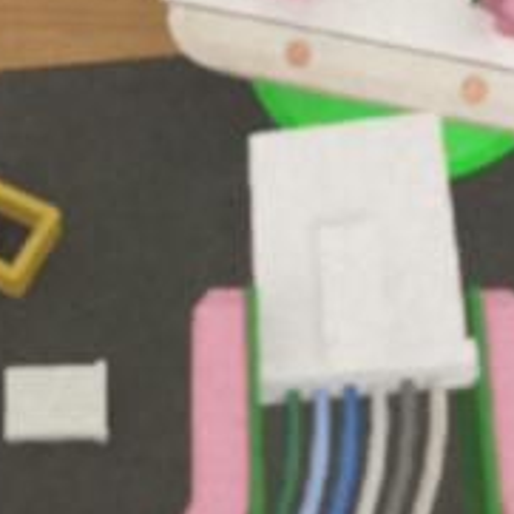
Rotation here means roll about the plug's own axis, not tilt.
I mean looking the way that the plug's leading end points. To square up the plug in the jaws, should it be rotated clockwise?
yes
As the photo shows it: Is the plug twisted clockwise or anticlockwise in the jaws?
anticlockwise
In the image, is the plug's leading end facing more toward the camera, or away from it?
away
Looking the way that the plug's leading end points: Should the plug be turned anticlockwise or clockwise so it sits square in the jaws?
clockwise
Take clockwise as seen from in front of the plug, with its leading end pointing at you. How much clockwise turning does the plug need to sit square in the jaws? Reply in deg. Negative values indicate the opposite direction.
-15
